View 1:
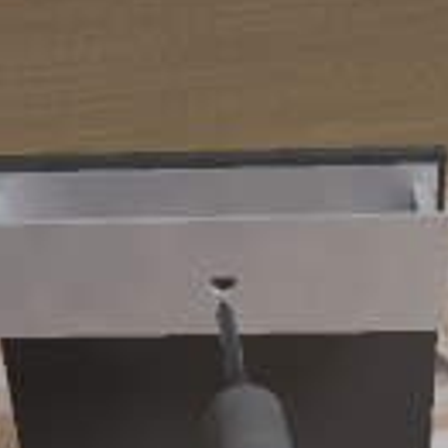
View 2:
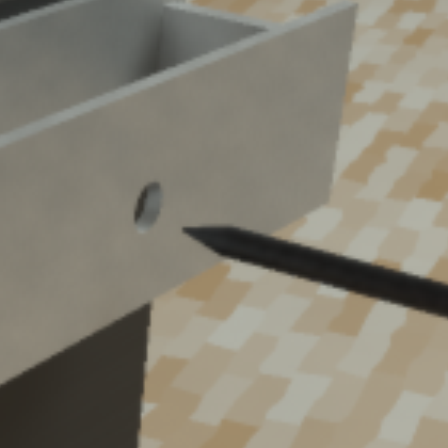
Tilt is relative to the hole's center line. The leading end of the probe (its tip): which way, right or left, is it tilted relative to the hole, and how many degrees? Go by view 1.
Left, 9°
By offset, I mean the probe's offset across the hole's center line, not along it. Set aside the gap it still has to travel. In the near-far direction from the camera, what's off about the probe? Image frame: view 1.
It's too far from the camera.
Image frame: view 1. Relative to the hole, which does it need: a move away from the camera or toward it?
toward
